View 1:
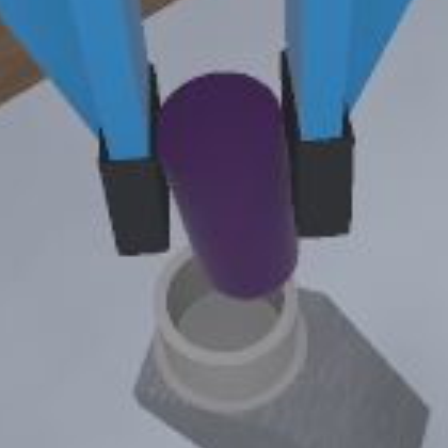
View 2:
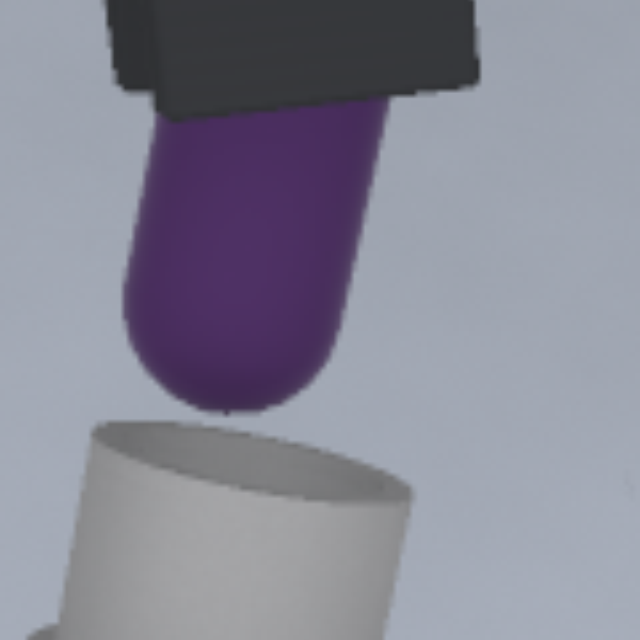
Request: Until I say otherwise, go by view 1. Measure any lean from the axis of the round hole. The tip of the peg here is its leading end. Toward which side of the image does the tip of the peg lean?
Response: Right

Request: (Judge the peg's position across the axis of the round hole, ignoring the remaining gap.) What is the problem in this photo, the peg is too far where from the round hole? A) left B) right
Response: B

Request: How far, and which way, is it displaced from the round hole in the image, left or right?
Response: 5.0 mm right

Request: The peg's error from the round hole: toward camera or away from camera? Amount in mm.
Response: Away from camera, 3.0 mm.

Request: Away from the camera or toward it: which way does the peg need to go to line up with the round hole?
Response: toward
